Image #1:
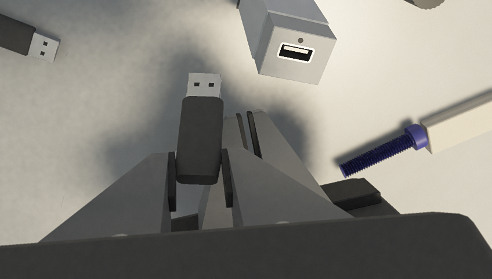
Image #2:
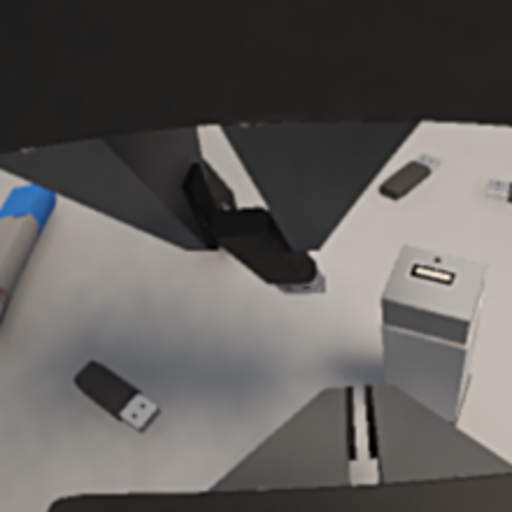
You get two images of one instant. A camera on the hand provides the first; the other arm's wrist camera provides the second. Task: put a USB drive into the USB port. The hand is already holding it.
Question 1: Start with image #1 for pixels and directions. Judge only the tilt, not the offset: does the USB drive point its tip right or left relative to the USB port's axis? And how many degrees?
11 deg right

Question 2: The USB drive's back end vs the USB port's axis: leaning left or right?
left
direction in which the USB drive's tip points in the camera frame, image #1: [0.01, -0.83, 0.55]
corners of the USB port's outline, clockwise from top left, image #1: [282, 43], [313, 50], [308, 61], [278, 55]

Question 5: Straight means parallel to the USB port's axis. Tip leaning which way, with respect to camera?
Toward the camera.

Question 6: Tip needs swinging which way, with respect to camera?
Away from the camera.
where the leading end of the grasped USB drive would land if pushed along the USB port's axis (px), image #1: [204, 73]
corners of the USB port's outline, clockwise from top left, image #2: [413, 262], [456, 273], [451, 286], [408, 276]
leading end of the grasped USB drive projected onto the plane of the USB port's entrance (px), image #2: [306, 291]
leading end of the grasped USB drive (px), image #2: [305, 286]
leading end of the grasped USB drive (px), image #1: [205, 76]
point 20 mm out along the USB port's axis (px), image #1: [307, 79]
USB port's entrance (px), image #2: [432, 274]
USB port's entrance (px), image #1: [295, 52]
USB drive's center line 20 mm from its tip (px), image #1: [201, 120]
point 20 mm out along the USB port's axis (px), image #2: [434, 226]

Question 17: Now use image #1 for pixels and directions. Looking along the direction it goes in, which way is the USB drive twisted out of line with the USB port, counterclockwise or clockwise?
It's twisted 14° counterclockwise out of line.

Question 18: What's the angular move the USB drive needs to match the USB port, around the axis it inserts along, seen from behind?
14 degrees clockwise

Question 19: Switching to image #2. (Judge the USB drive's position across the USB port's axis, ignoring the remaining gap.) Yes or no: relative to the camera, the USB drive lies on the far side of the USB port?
No

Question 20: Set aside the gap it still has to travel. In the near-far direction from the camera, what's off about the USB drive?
It's too near the camera.
